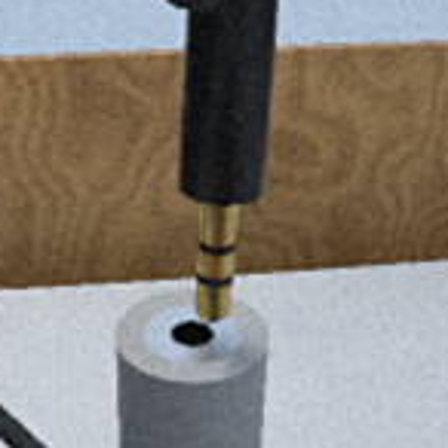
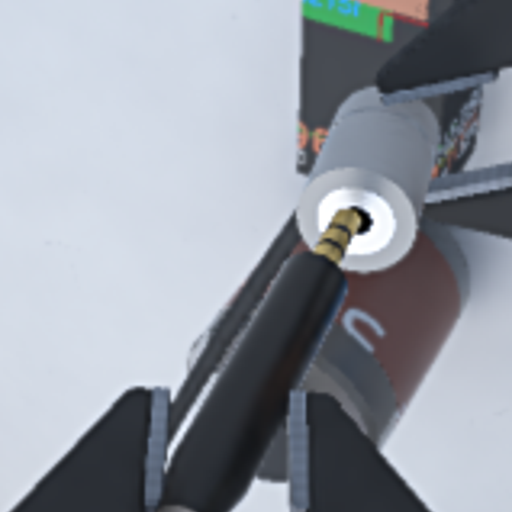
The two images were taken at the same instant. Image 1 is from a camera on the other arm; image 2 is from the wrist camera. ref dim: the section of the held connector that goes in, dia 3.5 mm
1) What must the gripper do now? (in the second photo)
Swing the held connector's back end 4° right, pivoting on its leading end. Move the held connector 1.1 mm right and 1.5 mm to the far side. Then guide it straight in.
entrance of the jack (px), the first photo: (192,333)
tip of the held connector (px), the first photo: (212,315)
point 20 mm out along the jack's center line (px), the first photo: (196,154)
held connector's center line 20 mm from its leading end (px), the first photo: (224,126)
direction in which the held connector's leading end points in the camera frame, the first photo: [-0.05, 0.91, 0.42]
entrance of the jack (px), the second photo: (356,221)
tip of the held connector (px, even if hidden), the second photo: (347,217)
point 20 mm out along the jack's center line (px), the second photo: (321,316)
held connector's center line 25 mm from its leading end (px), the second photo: (283,337)
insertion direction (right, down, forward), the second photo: [0.28, -0.41, 0.87]
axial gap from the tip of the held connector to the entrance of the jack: 2.2 mm
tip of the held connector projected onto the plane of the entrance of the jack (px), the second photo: (350,208)
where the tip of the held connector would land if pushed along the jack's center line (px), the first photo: (211,334)
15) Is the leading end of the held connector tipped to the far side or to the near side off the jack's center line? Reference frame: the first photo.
near side
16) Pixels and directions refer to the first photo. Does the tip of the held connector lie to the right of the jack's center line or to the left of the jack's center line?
right
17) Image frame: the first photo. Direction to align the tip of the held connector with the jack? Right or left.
left
